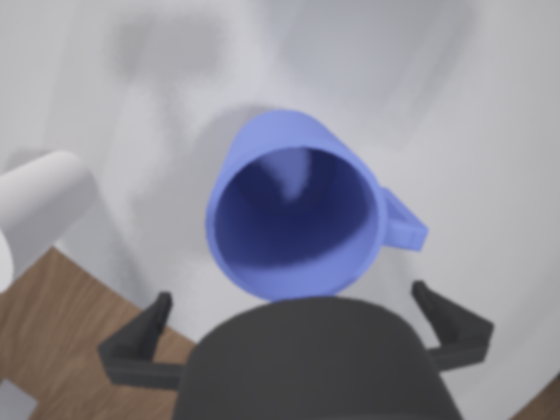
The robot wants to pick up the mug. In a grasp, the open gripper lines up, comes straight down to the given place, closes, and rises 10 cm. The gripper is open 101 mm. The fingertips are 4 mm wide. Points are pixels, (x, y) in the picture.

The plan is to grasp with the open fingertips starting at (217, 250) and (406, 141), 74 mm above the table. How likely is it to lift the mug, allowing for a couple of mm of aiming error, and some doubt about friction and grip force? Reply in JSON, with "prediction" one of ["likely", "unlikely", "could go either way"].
{"prediction": "likely"}
